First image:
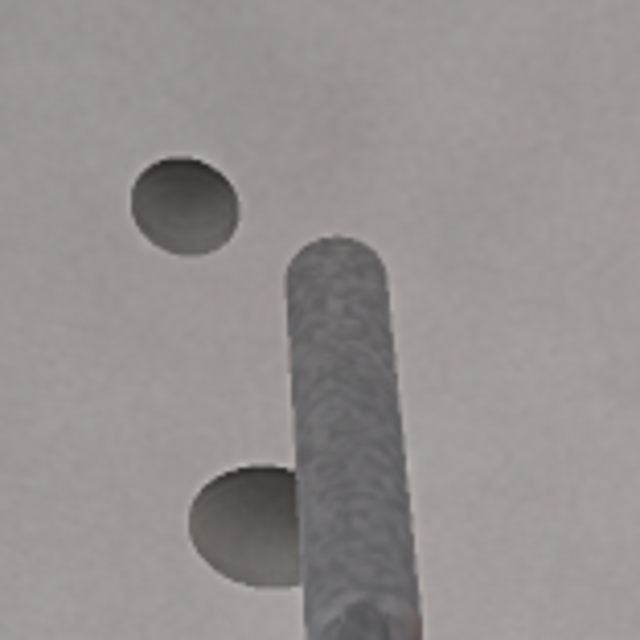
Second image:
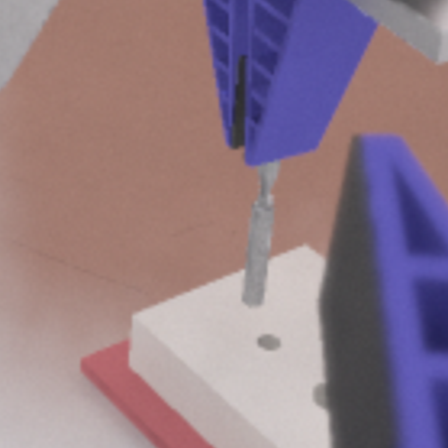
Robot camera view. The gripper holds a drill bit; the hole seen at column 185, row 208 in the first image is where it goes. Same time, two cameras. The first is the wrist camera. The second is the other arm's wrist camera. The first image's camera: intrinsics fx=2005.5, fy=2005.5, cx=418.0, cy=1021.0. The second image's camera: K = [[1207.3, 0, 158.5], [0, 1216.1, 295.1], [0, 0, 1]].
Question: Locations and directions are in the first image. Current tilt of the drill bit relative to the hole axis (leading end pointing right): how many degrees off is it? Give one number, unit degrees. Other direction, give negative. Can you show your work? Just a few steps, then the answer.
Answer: Leading end at (335, 275)
20 mm back along its center line: (357, 543)
If it were straight, that would be at (320, 535)
The difference has a component of 37.8 px right
At about 21.6 px/mm, that's 37.8 / 21.6 = 1.7 mm
Its rear end leans asin(1.7 / 20) = 5° that way, so its leading end points left
Final answer: -5

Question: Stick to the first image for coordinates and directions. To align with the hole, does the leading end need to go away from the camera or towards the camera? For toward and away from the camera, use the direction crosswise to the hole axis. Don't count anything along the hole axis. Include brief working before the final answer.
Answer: The first image: leading end at (335, 275), hole at (185, 208)
The second image: leading end at (252, 302), hole at (269, 342)
Let g be the gap along the axis, d the offset away from the first image's camera, and s the offset to the right in the first image
s ≈ 8.2 mm
In the first image it looks 1.8 mm out along the axis: 0.55 g + 0.83 d - 0.05 s = 1.8
In the second image it looks 8.8 mm out along the axis: 0.78 g + 0.32 d + 0.54 s = 8.8
Solving: g = 6.2 mm, d = -1.4 mm
Final answer: Away

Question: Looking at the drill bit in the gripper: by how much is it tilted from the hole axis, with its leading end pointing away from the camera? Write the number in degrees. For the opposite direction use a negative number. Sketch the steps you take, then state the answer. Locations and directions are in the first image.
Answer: Leading end at (335, 275)
20 mm back along its center line: (357, 543)
If it were straight, that would be at (320, 535)
The difference has a component of 4.5 px away from the camera
At about 16.65 px/mm, that's 4.5 / 16.65 = 0.3 mm
Its rear end leans asin(0.3 / 20) = 1° that way, so its leading end points towards the camera
Final answer: -1
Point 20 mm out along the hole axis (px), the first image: (152, 450)
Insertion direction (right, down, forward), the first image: [0.01, -0.82, 0.58]
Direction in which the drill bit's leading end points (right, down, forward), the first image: [-0.07, -0.83, 0.55]
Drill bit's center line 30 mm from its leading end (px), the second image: (265, 189)
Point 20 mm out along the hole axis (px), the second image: (280, 274)
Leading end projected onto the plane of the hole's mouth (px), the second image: (249, 322)
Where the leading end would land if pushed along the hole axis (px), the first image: (339, 206)
